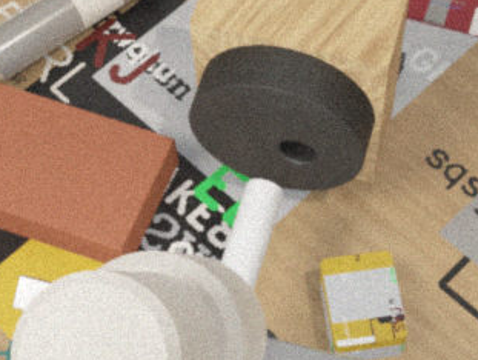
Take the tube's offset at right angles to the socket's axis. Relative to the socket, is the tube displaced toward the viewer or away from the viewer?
Toward the viewer
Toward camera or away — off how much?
4.0 mm toward the camera.
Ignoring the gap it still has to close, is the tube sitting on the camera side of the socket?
Yes
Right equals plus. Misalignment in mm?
-8.4 mm
